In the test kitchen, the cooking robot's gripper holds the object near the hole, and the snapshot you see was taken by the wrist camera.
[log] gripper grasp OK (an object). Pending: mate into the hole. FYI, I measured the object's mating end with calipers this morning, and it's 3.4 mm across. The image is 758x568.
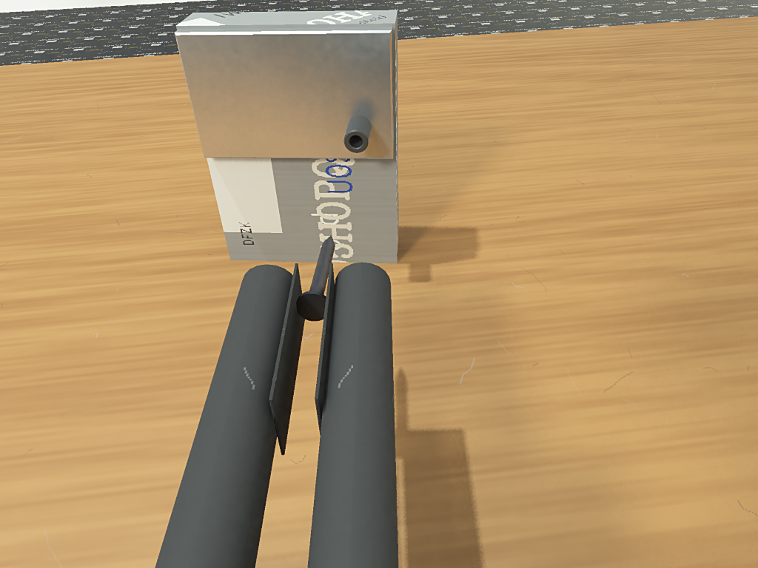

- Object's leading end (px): [331, 236]
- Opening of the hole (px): [355, 142]
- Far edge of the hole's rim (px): [354, 148]
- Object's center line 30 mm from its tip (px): [314, 301]
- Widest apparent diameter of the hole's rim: 13 px
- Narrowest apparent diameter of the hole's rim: 12 px
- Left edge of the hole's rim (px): [349, 140]
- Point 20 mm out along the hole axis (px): [348, 172]
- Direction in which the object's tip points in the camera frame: [0.06, -0.54, 0.84]
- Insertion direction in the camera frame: [0.07, -0.62, 0.78]
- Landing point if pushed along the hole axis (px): [348, 163]
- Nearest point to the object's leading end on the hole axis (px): [339, 212]
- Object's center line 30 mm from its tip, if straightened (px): [312, 311]
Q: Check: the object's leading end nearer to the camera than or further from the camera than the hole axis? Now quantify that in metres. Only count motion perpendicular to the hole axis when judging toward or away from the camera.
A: Further, 0.0078 m
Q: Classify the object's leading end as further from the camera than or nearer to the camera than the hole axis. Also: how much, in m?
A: Further, 0.0078 m
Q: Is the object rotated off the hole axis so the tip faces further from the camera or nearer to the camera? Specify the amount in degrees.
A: Further, 6°
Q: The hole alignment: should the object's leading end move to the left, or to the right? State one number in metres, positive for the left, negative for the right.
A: -0.0007
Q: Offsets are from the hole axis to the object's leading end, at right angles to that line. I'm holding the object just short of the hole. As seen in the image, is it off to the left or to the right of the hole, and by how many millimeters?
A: To the left, 0.7 mm
